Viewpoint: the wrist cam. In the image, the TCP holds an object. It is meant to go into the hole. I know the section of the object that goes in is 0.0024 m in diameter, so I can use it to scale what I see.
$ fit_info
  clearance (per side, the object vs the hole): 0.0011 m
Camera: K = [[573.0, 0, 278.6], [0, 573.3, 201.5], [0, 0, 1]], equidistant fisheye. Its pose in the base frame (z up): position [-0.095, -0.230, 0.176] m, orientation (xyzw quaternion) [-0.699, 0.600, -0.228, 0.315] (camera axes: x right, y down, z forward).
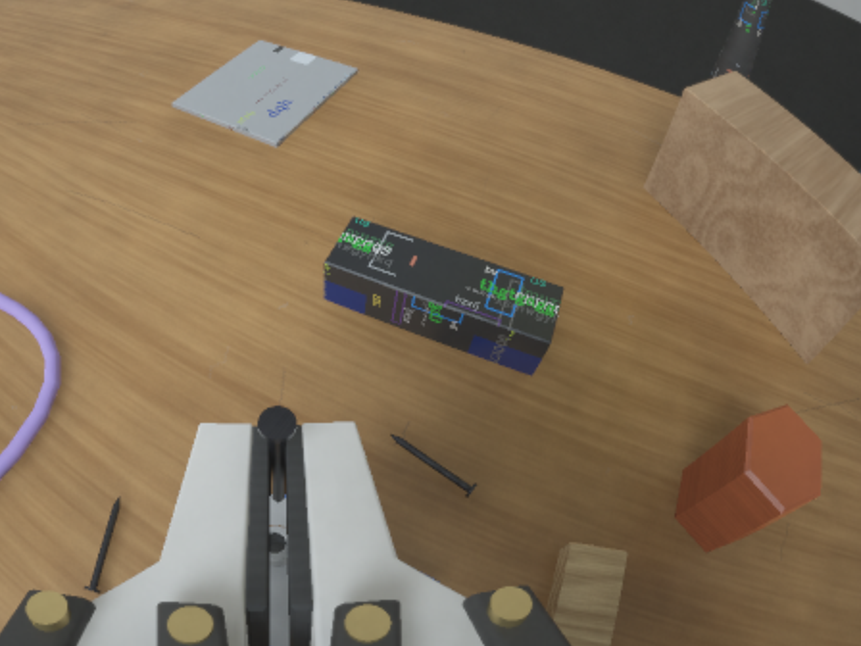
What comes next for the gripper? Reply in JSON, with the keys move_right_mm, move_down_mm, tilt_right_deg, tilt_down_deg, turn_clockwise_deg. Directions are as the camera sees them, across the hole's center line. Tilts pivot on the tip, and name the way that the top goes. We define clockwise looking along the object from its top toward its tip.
{"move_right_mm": -2.0, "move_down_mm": 3.4, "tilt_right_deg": -3, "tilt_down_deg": 4, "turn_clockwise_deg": 0}

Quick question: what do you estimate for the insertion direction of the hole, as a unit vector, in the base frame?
[0.00, 0.00, -1.00]

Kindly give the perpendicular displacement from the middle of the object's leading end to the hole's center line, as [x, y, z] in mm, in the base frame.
[-3.7, 1.4, 0.0]

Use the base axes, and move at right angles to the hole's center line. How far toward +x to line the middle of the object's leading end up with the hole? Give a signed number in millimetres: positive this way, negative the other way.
-3.7

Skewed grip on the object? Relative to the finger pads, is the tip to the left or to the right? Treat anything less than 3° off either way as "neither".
neither

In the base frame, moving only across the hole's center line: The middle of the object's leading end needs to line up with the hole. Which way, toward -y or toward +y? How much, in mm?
1.4 mm +y
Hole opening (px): (275, 542)
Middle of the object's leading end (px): (278, 502)
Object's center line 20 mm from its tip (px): (277, 459)
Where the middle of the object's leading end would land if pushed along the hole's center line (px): (284, 527)
